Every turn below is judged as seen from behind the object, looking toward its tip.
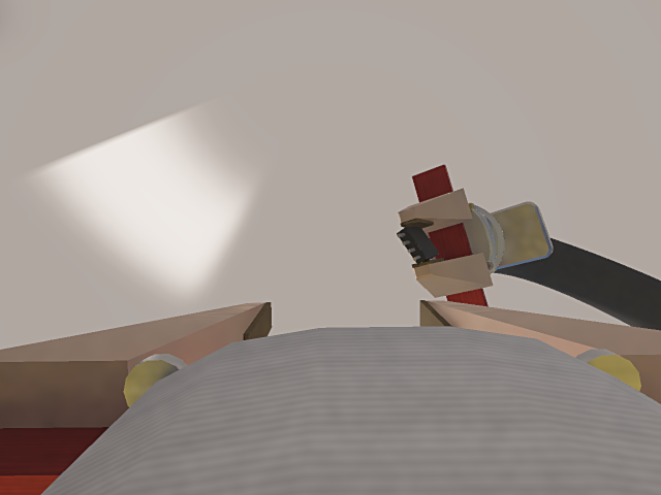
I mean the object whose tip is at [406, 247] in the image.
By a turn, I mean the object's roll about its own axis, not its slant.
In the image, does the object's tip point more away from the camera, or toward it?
Toward
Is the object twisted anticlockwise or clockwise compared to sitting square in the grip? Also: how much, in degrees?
18.3° clockwise
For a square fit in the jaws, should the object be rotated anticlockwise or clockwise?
Anticlockwise
